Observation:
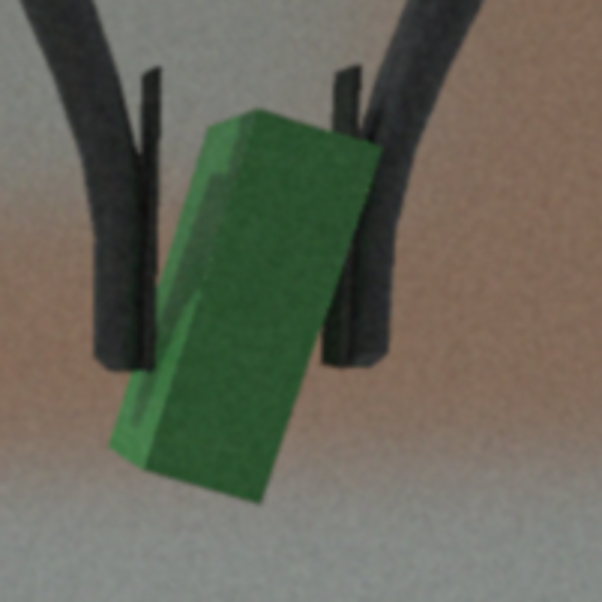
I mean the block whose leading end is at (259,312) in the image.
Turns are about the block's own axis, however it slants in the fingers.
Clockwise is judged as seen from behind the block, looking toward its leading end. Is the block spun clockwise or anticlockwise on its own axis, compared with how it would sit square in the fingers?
anticlockwise
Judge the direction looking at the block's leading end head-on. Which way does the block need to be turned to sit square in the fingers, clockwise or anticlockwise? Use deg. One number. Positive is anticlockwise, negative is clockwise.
+17.0
